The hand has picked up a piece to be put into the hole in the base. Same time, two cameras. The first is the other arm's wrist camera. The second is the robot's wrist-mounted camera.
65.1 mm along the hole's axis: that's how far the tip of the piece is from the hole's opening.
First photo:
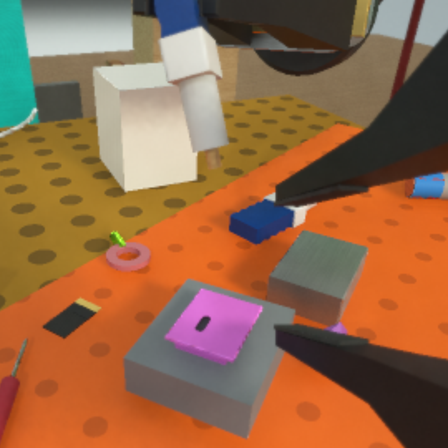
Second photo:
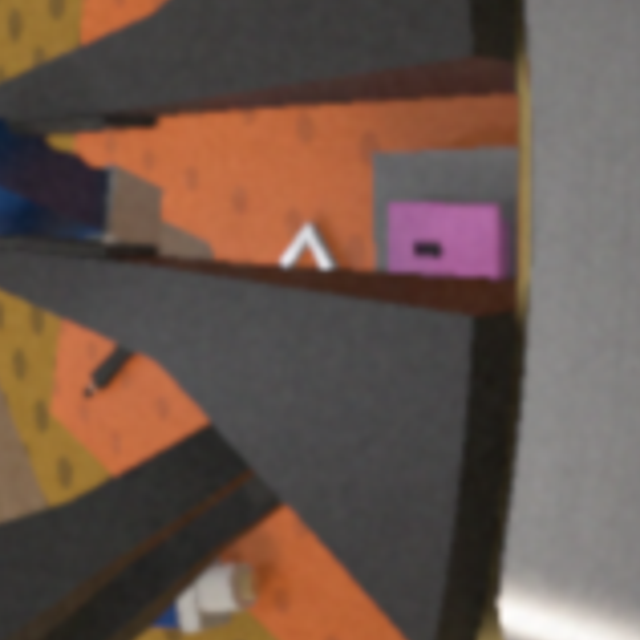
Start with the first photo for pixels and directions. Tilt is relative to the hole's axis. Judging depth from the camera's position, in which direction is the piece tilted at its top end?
Away from the camera's position
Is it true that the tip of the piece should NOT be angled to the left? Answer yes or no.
no
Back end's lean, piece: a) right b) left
b
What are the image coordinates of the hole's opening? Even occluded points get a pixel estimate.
(203, 323)
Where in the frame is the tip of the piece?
(215, 167)
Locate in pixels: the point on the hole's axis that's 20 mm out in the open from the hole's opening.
(205, 282)
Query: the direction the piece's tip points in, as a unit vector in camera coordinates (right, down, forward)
[0.22, 0.95, 0.22]
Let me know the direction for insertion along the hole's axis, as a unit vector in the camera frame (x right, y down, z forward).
[-0.02, 0.83, 0.56]
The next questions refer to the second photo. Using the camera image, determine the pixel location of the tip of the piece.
(204, 277)
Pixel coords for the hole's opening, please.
(427, 249)
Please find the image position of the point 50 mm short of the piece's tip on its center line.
(11, 193)
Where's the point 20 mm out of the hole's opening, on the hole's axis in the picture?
(366, 256)
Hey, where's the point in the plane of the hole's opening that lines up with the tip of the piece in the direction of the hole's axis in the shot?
(432, 252)
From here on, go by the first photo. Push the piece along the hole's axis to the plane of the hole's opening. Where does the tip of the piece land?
(206, 321)
